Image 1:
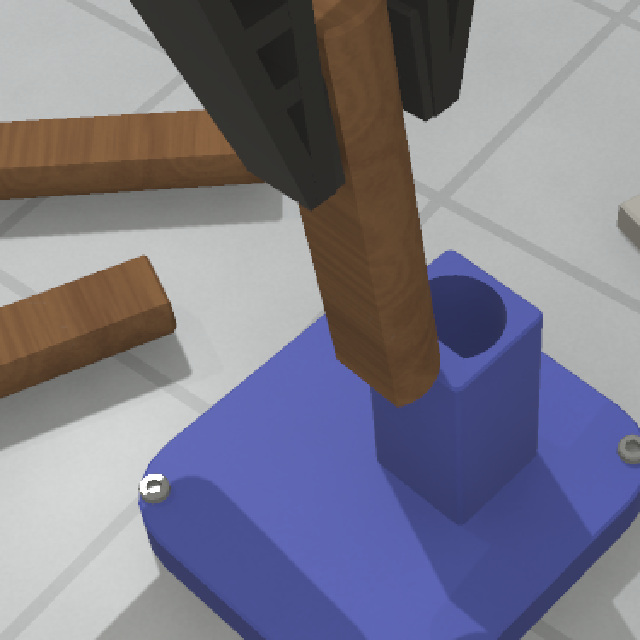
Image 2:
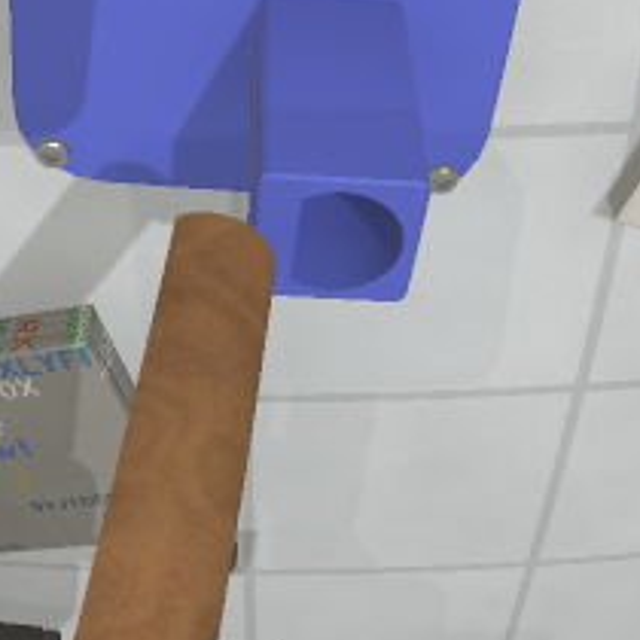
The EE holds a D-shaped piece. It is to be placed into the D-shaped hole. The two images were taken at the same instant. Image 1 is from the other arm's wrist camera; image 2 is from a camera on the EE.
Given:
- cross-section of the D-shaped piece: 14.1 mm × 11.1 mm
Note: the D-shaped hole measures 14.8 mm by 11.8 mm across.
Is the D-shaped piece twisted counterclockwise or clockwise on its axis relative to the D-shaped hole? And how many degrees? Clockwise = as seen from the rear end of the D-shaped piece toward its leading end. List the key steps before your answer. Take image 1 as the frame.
Across its leading end, its midline runs from (362, 389) to (413, 342)
Matched to the D-shaped hole, that would run from (362, 390) to (413, 342)
So it's rolled about 1° clockwise
Final answer: Clockwise, 1 degree

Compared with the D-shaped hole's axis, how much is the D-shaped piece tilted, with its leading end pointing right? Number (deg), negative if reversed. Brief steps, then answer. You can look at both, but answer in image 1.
Leading end at (388, 365)
50 mm back along its center line: (339, 123)
If it were straight, that would be at (367, 98)
The difference has a component of 28.9 px left
At about 9.12 px/mm, that's 28.9 / 9.12 = 3.2 mm
Its rear end leans asin(3.2 / 50) = 4° that way, so its leading end points right
Final answer: 4

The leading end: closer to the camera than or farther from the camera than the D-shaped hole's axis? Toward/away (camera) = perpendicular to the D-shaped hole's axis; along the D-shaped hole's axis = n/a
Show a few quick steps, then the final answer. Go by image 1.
Image 1: leading end at (388, 365), D-shaped hole at (453, 316)
Image 2: leading end at (210, 256), D-shaped hole at (335, 243)
Let g be the gap along the axis, d the offset away from image 1's camera, and s the offset to the right in image 1
s ≈ -9.2 mm
In image 1 it looks -6.4 mm out along the axis: 0.61 g + 0.79 d + 0.03 s = -6.4
In image 2 it looks 0.7 mm out along the axis: 0.7 g - 0.42 d + 0.58 s = 0.7
Solving: g = 2.7 mm, d = -9.8 mm
Final answer: Closer

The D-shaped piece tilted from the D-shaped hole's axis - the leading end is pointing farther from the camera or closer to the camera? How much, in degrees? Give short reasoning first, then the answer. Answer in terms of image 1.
If it were straight, the D-shaped piece would be seen about 36° from end-on
It's seen about 33° from end-on
Its rear end leans 36 - 33 = 3° closer to the camera, so its leading end points farther from the camera
Final answer: Farther, 3 degrees
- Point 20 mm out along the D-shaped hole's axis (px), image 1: (451, 221)
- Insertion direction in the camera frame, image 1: [0.02, 0.64, 0.77]
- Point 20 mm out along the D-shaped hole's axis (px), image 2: (341, 385)
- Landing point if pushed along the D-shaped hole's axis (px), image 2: (211, 239)
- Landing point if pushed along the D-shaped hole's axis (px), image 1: (389, 377)
